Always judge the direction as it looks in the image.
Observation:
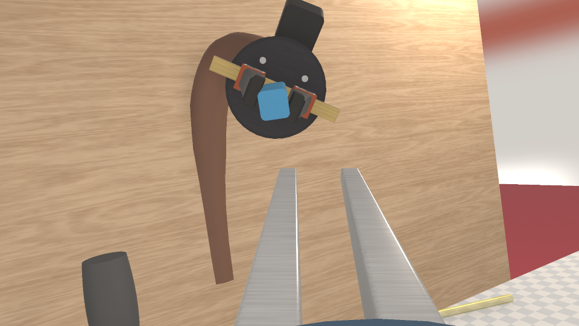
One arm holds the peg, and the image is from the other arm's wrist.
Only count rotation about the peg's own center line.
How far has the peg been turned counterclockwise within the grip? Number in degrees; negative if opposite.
+31

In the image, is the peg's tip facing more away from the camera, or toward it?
toward

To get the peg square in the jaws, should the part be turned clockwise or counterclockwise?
clockwise
